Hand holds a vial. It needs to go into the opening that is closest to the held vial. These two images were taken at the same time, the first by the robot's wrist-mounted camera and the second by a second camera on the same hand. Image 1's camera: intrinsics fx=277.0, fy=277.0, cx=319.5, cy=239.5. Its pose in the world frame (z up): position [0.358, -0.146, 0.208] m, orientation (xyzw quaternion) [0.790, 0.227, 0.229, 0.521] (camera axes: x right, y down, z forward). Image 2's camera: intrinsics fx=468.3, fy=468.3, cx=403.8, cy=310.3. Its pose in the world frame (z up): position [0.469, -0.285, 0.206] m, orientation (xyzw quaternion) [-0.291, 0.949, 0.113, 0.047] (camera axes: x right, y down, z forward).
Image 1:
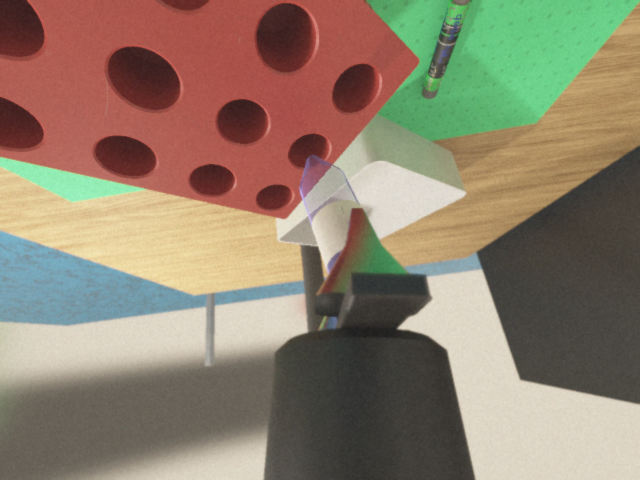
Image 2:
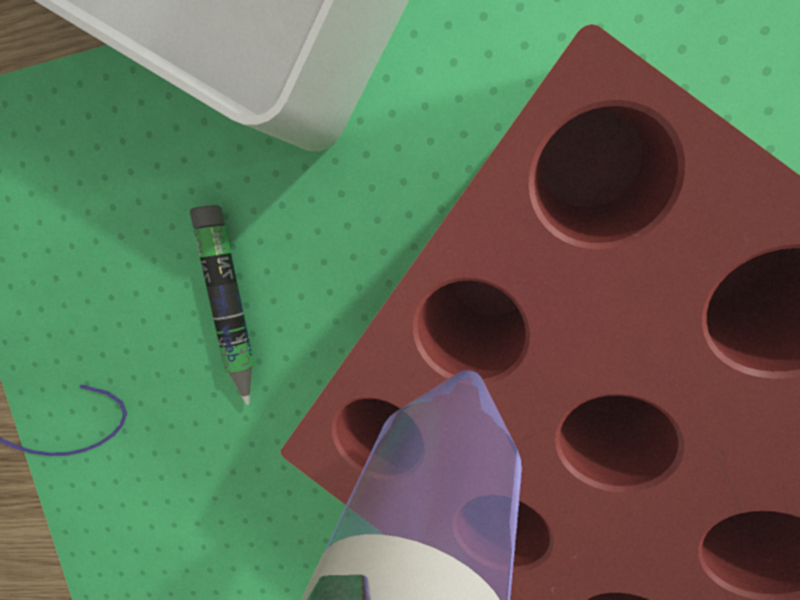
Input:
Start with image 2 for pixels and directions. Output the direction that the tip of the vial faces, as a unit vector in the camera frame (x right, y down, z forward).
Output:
[0.28, -0.46, 0.84]
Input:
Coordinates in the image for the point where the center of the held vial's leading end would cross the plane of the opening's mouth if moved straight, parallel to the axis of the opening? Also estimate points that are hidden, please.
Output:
(477, 355)
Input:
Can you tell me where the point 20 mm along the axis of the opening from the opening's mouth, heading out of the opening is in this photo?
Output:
(453, 372)
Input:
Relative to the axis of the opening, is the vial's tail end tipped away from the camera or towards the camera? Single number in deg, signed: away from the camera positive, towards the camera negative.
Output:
+5
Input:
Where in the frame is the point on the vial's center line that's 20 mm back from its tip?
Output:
(451, 443)
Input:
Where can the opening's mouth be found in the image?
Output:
(469, 333)
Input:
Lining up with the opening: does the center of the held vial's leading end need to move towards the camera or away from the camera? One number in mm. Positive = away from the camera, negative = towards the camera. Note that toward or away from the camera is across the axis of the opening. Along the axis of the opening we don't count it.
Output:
-5.1
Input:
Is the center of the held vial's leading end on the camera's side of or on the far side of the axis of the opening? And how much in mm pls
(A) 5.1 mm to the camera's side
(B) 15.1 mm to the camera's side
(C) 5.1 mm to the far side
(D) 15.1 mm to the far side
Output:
C
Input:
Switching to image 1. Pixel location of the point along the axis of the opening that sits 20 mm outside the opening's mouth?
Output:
(318, 174)
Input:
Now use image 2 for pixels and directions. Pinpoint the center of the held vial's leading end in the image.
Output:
(468, 382)
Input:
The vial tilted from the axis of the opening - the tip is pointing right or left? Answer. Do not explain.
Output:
Left
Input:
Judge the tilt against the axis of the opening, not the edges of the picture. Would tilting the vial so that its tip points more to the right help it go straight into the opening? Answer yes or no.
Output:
yes
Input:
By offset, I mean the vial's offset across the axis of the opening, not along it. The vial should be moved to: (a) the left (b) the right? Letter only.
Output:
a
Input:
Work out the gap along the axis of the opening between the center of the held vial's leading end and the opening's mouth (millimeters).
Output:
13.4
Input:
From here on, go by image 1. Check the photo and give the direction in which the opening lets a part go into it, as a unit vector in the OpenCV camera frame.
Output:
[-0.27, -0.82, 0.51]
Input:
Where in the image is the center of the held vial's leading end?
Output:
(312, 159)
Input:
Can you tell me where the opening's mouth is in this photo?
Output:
(310, 152)
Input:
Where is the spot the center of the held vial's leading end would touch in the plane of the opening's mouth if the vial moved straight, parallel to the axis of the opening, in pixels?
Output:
(306, 145)
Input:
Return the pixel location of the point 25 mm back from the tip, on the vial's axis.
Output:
(323, 186)
